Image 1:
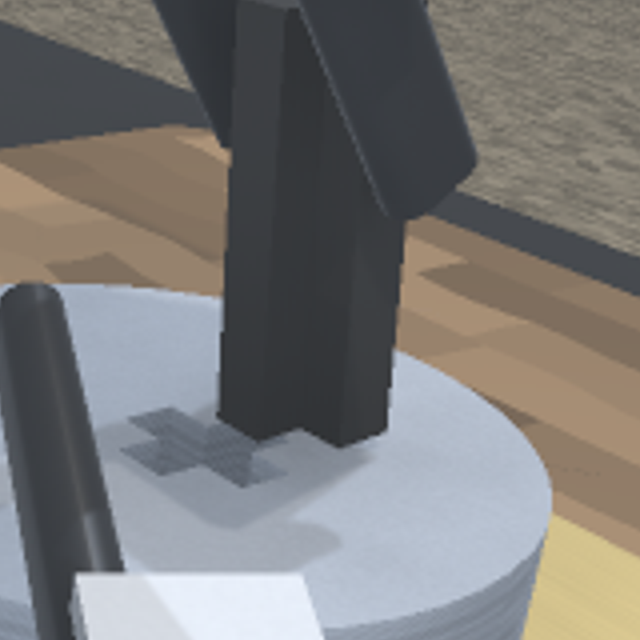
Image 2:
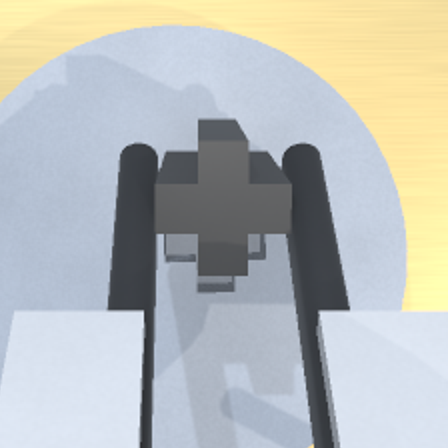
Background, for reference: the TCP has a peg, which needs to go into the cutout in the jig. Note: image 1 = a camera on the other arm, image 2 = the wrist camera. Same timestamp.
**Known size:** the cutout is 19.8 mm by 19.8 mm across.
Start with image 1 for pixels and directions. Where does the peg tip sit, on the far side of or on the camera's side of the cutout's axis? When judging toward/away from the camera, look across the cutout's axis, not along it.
far side
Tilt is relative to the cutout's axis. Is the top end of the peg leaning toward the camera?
Yes
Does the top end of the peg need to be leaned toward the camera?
No
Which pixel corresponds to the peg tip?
(302, 408)
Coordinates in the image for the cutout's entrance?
(205, 445)
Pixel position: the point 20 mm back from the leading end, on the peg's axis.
(313, 252)
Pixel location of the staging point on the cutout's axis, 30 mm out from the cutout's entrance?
(240, 198)
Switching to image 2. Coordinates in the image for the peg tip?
(216, 169)
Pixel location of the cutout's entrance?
(214, 242)
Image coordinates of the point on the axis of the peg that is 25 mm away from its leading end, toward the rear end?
(219, 186)
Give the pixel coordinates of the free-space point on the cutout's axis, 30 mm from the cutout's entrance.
(219, 257)
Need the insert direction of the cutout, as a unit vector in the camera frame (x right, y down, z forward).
[0.01, -0.03, 1.00]
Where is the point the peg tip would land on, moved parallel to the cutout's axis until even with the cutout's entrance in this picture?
(216, 169)
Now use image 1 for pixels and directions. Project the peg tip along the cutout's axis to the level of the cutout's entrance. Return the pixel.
(299, 424)
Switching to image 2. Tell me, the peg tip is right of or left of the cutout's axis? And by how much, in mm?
0 mm
